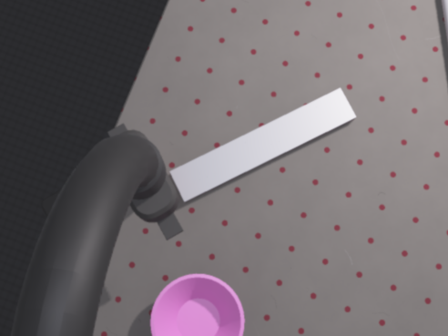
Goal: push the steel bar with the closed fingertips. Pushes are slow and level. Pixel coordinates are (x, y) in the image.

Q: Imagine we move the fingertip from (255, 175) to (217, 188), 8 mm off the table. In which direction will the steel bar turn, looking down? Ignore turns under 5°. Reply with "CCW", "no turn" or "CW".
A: no turn
